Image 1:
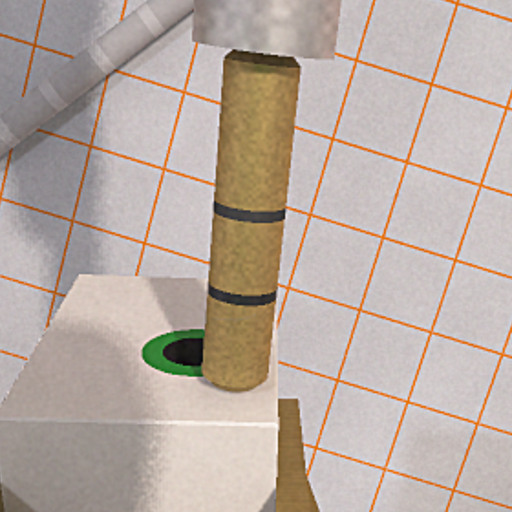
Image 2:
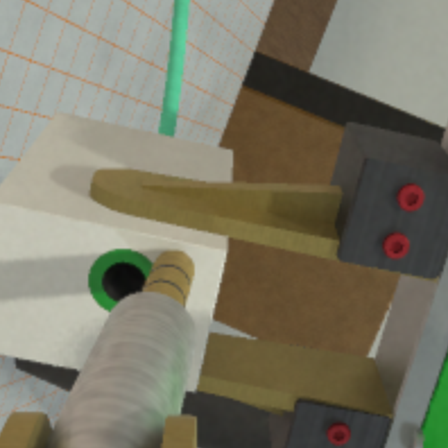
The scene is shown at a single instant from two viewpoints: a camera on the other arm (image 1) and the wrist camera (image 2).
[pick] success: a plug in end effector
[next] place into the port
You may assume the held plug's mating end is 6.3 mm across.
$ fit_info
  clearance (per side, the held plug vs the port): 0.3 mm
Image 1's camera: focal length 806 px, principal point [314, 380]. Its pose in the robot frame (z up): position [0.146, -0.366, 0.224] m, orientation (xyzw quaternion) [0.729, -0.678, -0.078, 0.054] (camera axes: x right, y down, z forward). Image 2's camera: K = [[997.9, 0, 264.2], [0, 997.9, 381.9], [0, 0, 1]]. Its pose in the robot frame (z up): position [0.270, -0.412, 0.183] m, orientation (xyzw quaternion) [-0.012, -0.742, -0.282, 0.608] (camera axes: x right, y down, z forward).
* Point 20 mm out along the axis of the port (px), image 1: [193, 157]
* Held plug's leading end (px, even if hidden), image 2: [174, 267]

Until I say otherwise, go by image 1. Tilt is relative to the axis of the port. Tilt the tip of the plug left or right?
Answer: Right

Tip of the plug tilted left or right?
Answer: Left
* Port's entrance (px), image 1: [196, 351]

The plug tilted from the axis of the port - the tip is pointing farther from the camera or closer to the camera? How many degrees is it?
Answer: Closer, 2°

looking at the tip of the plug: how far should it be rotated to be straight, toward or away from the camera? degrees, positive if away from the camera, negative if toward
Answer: +2°
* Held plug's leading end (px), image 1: [234, 381]
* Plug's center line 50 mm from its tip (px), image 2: [127, 400]
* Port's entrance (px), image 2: [124, 282]
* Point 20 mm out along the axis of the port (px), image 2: [107, 337]
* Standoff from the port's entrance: 0.3 mm

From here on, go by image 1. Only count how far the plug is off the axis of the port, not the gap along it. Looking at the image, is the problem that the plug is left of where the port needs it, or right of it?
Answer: It's right of it.

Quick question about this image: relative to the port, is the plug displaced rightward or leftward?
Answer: It's displaced rightward.
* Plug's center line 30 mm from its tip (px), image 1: [263, 49]

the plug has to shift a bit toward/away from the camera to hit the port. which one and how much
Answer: away, 7.4 mm
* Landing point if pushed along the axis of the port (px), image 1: [234, 385]
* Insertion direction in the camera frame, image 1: [-0.05, 0.89, 0.46]
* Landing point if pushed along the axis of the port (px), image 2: [175, 267]
